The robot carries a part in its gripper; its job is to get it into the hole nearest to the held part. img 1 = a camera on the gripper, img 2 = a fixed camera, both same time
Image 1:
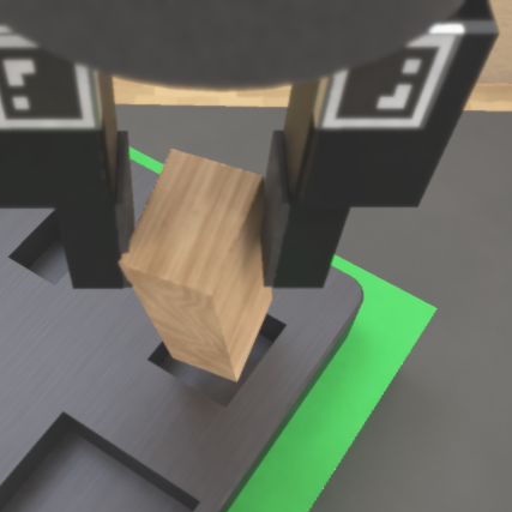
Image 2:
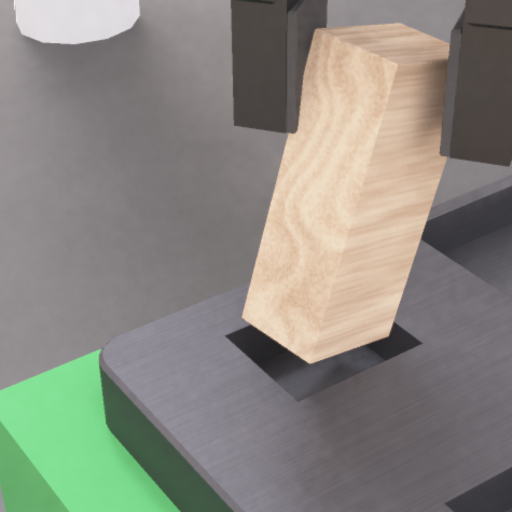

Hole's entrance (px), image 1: [217, 342]
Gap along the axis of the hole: 4.4 mm
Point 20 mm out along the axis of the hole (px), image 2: [324, 268]
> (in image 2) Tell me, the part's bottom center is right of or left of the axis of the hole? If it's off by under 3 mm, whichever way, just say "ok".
ok
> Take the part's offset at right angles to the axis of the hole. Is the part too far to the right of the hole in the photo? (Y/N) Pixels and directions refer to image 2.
N
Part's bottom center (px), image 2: [315, 327]
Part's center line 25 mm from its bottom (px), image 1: [213, 297]
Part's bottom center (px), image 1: [222, 329]
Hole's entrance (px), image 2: [322, 339]
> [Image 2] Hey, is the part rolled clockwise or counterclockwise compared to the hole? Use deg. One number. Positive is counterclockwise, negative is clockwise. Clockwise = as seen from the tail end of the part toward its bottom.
10
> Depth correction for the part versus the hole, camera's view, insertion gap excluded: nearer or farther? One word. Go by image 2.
farther
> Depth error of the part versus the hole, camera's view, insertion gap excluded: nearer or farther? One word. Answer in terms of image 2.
nearer
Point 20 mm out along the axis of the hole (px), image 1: [222, 304]
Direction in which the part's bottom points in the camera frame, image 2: [-0.19, 0.86, 0.48]
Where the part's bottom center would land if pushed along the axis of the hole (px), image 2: [315, 343]
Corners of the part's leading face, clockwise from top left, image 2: [241, 318], [320, 294], [388, 337], [309, 364]
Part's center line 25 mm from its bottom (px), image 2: [344, 229]
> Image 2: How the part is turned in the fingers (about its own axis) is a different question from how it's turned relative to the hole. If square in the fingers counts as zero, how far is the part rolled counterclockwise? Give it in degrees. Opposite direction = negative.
-24
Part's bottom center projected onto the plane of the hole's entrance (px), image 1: [221, 336]
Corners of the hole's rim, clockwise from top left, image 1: [210, 281], [287, 324], [225, 408], [146, 359]
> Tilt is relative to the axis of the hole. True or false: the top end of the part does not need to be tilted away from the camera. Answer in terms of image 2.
True
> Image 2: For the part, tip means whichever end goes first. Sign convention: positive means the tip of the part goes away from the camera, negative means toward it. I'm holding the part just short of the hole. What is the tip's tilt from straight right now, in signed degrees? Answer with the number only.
-9
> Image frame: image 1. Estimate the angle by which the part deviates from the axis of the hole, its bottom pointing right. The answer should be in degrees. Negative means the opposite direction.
8
